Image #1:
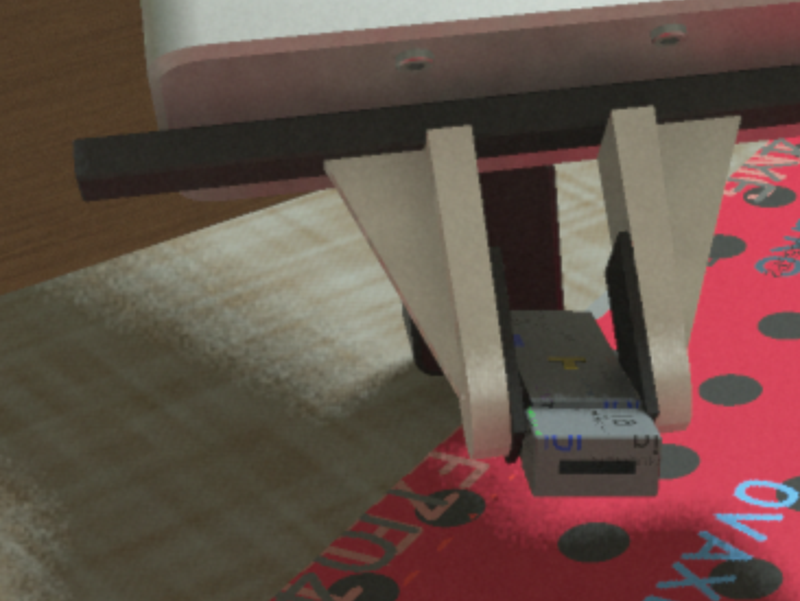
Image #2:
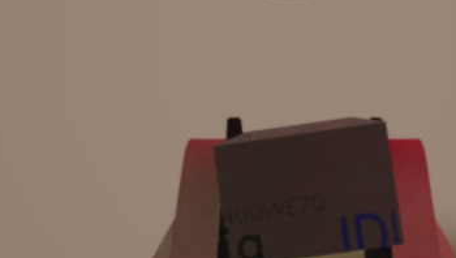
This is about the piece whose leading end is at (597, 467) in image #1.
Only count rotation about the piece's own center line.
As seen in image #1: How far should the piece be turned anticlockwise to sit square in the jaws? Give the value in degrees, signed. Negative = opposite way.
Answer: 8
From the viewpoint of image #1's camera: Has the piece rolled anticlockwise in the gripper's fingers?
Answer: No
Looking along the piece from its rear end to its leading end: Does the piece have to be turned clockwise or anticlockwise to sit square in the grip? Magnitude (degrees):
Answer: Clockwise, 8°
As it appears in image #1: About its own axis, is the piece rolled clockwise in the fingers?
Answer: Yes
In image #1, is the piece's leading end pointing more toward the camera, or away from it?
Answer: Toward
